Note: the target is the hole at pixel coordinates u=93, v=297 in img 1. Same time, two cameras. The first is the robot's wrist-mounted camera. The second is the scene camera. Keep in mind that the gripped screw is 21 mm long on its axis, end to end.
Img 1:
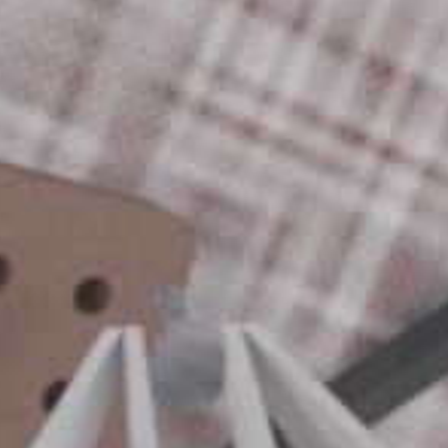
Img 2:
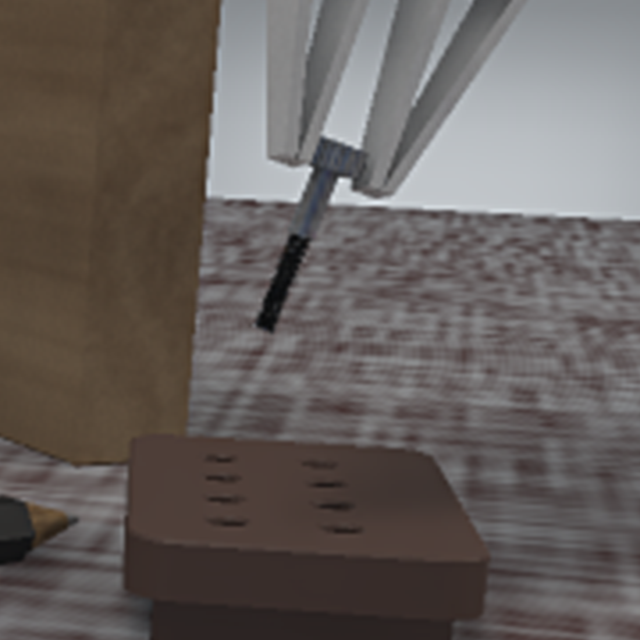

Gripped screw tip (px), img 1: (168, 300)
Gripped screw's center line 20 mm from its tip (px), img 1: (184, 371)
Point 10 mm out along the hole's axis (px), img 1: (123, 322)
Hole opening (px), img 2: (226, 520)
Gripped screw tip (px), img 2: (262, 330)
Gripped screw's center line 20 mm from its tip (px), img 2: (333, 152)
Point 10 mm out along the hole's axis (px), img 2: (234, 433)
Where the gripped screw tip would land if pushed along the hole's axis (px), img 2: (244, 533)
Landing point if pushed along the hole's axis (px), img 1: (94, 246)
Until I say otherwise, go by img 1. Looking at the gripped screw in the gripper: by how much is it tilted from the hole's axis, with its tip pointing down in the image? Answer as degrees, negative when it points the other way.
-1.1
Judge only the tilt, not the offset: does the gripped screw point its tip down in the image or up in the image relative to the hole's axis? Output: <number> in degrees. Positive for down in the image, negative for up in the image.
-1.1
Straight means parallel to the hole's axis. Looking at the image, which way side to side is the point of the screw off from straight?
Right
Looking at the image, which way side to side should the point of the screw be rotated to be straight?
Left
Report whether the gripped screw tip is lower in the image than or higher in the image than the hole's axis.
Higher
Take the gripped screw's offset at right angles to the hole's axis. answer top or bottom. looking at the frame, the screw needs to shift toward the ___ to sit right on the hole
bottom
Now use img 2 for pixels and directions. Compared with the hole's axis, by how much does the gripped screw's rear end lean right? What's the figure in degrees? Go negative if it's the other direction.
+16.7
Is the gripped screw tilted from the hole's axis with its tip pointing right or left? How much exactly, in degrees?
Left, 16.7 degrees
